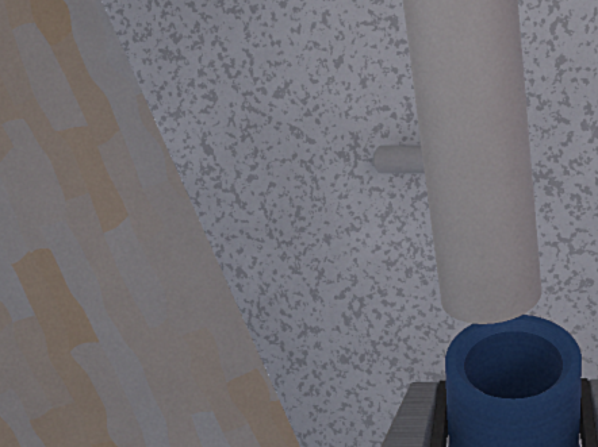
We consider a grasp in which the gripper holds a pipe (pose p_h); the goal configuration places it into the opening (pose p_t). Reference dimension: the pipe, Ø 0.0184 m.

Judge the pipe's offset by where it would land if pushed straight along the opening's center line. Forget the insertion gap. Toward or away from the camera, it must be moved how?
Away from the camera
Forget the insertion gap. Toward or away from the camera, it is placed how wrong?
Too much toward the camera
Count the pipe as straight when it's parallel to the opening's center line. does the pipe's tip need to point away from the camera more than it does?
yes
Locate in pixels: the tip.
(491, 293)
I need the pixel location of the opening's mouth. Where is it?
(513, 355)
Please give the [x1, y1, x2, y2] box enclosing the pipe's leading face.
[441, 268, 541, 323]
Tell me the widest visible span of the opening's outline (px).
99 px
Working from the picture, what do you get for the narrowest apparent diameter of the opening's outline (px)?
67 px
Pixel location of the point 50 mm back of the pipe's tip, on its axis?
(462, 20)
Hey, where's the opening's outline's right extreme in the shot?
(562, 354)
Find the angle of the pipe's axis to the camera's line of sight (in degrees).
59 degrees
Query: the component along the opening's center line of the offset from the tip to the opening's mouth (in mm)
16.3 mm
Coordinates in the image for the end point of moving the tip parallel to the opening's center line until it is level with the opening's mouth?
(492, 368)
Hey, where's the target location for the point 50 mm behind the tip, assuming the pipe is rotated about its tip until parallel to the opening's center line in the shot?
(486, 21)
